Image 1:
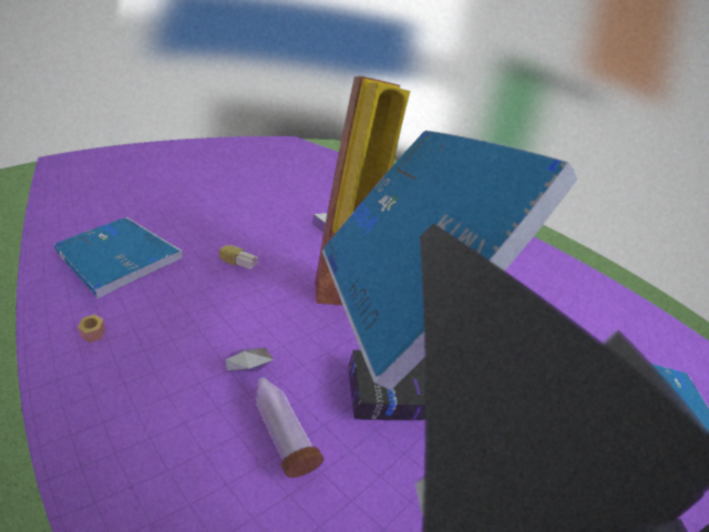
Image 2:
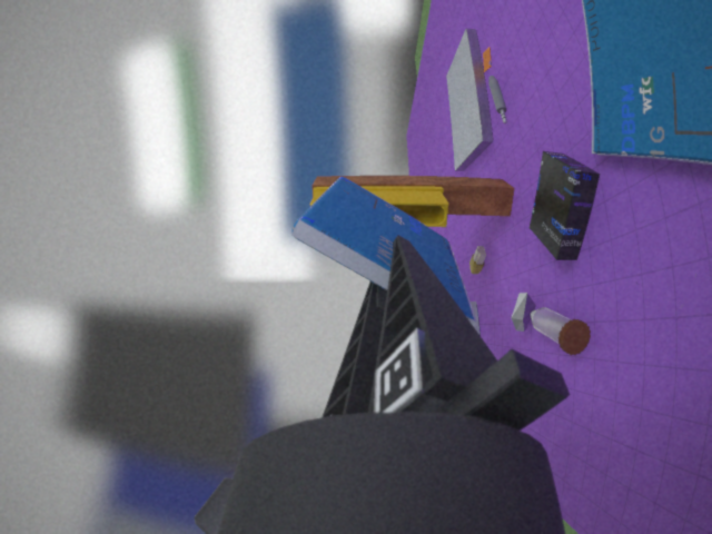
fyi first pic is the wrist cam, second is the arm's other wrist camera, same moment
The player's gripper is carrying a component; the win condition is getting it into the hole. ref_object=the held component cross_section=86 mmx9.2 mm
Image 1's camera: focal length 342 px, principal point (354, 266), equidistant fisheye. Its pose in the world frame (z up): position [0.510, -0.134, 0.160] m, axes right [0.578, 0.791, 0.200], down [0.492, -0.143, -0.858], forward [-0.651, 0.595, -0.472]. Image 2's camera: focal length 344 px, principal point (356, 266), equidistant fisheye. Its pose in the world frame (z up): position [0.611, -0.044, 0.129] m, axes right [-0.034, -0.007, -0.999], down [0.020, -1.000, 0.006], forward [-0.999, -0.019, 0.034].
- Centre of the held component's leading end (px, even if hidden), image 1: (379, 193)
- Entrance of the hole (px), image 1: (374, 173)
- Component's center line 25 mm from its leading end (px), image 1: (395, 206)
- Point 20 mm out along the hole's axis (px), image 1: (382, 184)
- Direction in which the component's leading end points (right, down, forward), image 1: [-0.23, -0.42, 0.87]
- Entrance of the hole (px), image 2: (379, 215)
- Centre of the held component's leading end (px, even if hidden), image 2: (393, 213)
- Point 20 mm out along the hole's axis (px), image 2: (381, 226)
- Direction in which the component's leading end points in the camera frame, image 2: [0.12, -0.41, 0.90]
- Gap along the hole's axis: 5.3 mm
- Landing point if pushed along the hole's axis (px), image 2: (392, 210)
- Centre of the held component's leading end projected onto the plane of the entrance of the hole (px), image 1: (377, 190)
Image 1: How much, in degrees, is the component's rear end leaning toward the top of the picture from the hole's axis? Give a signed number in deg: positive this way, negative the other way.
4
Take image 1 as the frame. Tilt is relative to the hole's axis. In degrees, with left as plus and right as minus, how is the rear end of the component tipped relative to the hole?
-5°
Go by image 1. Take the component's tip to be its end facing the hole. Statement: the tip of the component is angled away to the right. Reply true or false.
false
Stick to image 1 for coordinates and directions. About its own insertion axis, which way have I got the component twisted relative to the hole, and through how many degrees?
Clockwise, through 30 degrees.
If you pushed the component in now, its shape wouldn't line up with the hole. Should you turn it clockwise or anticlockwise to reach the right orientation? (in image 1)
Turn it anticlockwise.
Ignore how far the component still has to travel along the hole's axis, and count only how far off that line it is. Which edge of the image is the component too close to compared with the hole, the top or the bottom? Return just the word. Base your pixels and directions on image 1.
bottom
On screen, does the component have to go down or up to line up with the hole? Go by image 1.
Up
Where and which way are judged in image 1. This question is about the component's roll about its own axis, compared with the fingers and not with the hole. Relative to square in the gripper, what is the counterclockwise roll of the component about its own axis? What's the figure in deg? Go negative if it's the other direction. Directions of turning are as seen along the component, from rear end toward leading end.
1
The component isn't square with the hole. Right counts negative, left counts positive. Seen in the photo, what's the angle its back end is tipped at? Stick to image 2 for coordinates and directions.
5°
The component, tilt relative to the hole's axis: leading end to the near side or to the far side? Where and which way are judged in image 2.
Far side
